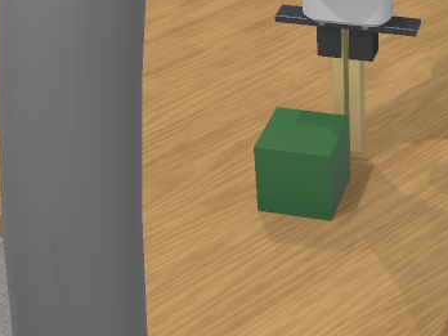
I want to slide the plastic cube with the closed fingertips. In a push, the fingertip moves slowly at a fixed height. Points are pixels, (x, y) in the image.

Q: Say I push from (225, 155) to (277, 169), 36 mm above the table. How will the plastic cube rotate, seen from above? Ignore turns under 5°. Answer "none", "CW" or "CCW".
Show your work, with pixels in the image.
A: In the image, it goes mostly right.
The center of mass is at (303, 163). Projected to the push's height, it's at (303, 156).
The push's line passes below the center of mass.
Pushing right, below the center of mass, turns it counterclockwise.
Answer: CCW
